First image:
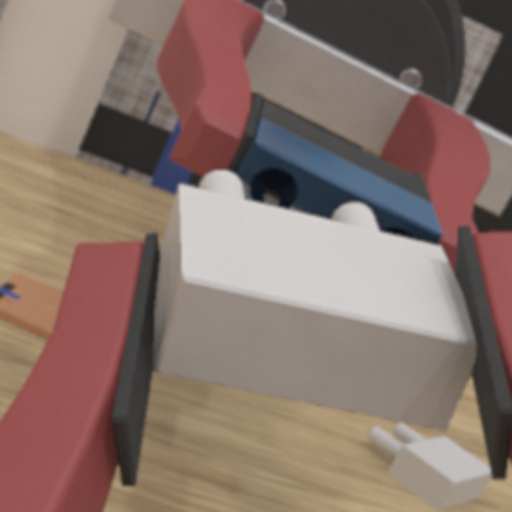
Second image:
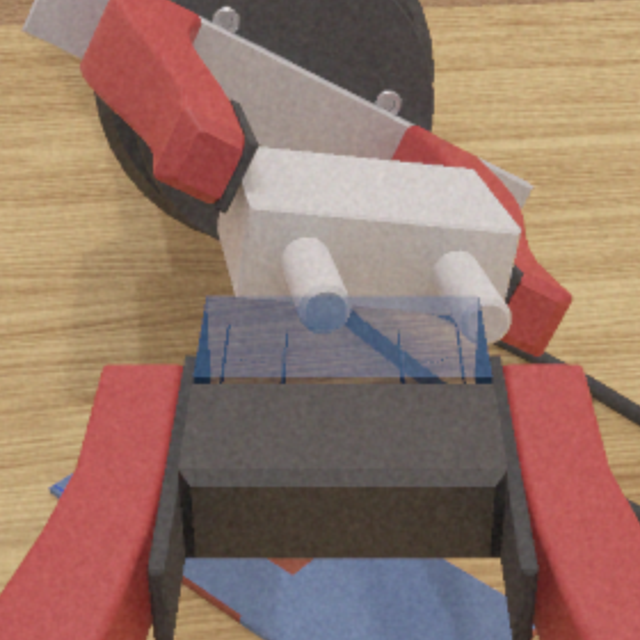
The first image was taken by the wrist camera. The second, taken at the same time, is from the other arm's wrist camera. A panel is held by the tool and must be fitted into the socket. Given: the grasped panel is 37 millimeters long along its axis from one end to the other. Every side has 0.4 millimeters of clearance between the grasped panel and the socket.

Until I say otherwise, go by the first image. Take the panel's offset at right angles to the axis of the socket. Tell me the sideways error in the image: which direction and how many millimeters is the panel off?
Left, 6.2 mm

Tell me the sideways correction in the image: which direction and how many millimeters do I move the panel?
Right, 6.2 mm

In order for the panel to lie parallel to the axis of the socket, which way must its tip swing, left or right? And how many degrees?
Right, 7°

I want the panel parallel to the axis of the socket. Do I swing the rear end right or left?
Left

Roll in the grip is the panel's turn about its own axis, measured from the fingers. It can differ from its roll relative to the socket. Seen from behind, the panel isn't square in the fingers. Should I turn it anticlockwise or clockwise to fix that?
anticlockwise

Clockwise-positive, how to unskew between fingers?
-19°

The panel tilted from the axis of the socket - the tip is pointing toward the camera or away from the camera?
Toward

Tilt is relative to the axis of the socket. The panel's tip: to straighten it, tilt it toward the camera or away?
Away, by 10°.

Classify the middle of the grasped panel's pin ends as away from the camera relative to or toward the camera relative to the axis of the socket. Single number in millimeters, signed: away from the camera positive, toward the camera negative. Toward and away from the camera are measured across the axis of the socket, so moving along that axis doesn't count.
-3.3

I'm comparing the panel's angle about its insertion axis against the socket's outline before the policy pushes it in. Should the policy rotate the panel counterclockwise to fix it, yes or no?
No.

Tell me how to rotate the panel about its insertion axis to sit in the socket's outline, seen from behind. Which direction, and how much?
Clockwise, 10 degrees
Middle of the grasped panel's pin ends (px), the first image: [287, 204]
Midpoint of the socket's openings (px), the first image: [333, 221]
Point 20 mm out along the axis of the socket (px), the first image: [336, 269]
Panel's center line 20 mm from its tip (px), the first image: [303, 278]
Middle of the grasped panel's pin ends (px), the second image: [407, 317]
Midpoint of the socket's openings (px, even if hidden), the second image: [342, 335]
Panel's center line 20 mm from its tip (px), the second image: [371, 247]
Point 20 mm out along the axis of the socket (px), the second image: [342, 246]
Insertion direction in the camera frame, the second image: [0.00, 0.54, -0.84]
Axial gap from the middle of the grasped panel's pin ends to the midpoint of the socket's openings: 3.4 mm
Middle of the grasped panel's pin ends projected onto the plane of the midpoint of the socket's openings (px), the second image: [409, 334]
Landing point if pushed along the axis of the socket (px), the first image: [287, 198]
